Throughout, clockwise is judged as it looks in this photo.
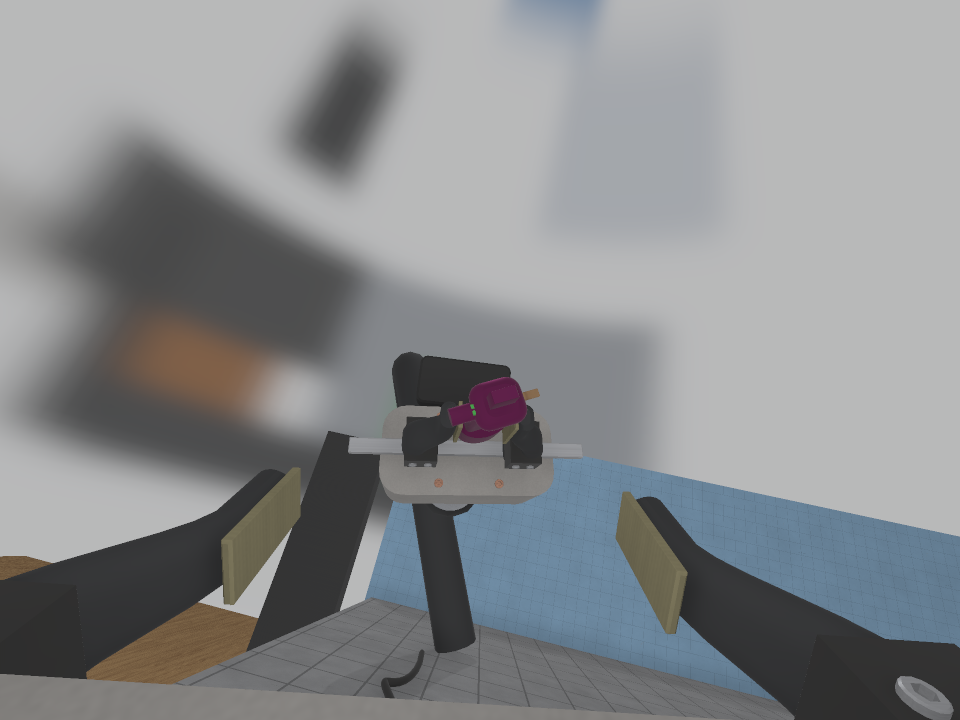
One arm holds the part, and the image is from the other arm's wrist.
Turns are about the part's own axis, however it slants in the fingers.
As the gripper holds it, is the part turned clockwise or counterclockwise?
Counterclockwise
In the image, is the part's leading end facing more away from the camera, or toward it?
Toward
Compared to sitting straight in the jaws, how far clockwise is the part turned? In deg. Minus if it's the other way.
-18
